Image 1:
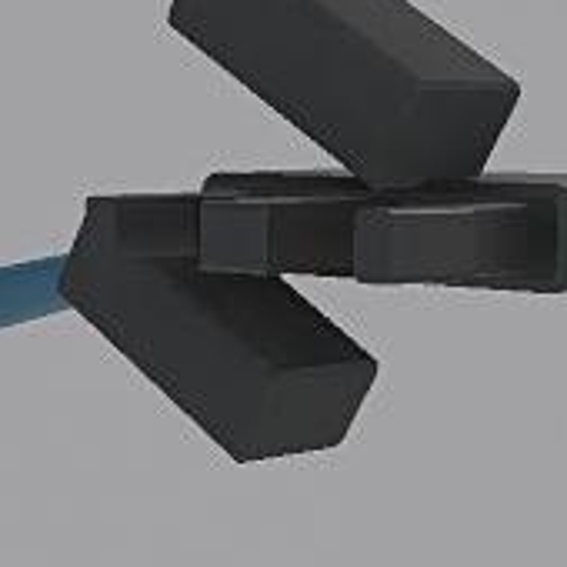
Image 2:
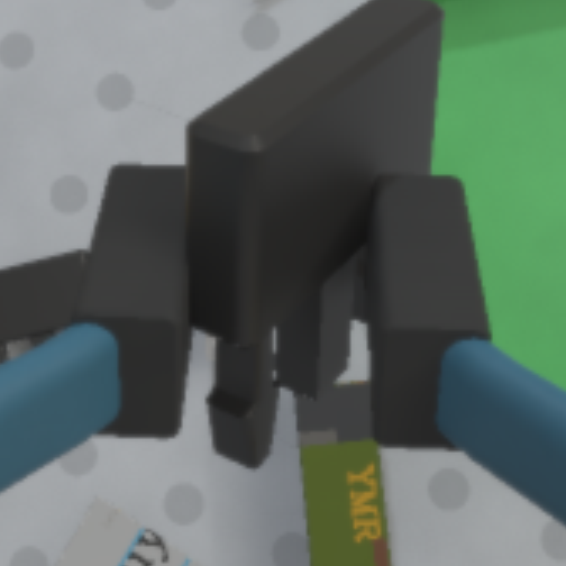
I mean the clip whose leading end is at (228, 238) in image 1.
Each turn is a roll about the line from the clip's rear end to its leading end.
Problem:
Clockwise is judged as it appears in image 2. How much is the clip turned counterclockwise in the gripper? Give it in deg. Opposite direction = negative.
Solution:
-30.3
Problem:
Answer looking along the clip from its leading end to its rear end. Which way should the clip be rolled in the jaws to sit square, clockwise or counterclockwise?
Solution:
Clockwise
